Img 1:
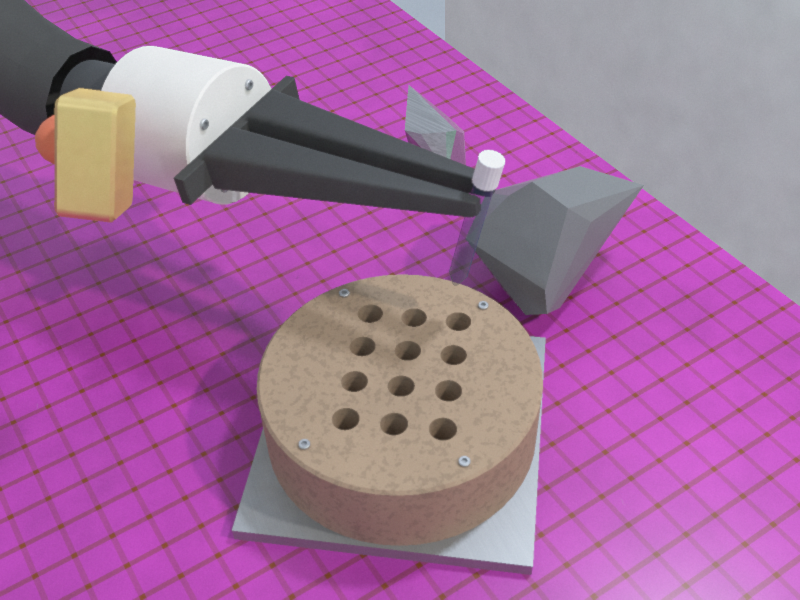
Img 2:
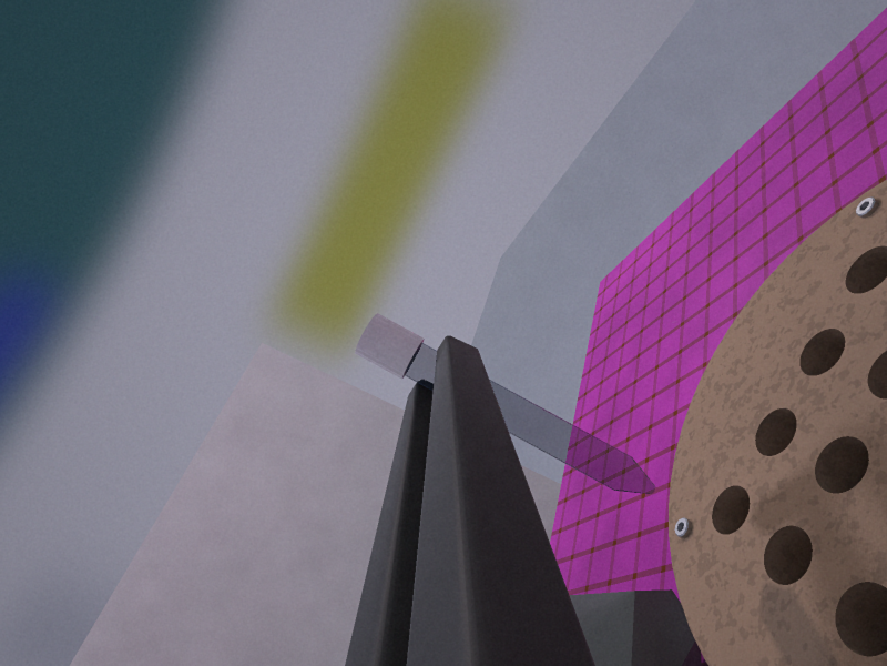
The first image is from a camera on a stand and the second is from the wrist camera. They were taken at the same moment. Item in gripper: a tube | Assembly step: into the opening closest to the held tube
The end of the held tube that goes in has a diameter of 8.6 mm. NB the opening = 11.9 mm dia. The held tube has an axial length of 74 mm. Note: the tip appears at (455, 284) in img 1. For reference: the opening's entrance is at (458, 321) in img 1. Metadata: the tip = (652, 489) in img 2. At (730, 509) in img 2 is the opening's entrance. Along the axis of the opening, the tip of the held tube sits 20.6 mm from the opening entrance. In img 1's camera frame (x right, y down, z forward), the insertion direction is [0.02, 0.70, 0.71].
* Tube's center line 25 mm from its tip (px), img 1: (466, 245)
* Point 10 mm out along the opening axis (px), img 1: (458, 306)
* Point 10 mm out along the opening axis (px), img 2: (694, 492)
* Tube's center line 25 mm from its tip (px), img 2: (554, 436)
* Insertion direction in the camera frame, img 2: [0.89, 0.44, 0.14]
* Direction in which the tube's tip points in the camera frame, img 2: [0.88, 0.48, -0.04]
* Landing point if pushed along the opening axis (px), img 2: (728, 526)
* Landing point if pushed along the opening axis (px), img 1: (454, 315)

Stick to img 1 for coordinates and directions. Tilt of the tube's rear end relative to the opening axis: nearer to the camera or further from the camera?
Nearer

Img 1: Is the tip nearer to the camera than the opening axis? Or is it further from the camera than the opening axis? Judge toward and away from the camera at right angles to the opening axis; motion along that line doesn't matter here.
Further

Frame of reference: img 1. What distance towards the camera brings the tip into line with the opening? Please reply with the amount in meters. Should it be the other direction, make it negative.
+0.004

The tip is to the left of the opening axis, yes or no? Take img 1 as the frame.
Yes

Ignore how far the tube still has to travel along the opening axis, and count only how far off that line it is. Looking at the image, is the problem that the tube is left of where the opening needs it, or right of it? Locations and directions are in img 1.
It's left of it.

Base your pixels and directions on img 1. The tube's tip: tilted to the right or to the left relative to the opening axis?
Left

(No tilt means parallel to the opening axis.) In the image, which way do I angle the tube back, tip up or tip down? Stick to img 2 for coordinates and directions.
Tip up

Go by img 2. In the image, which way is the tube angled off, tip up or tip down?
Tip down
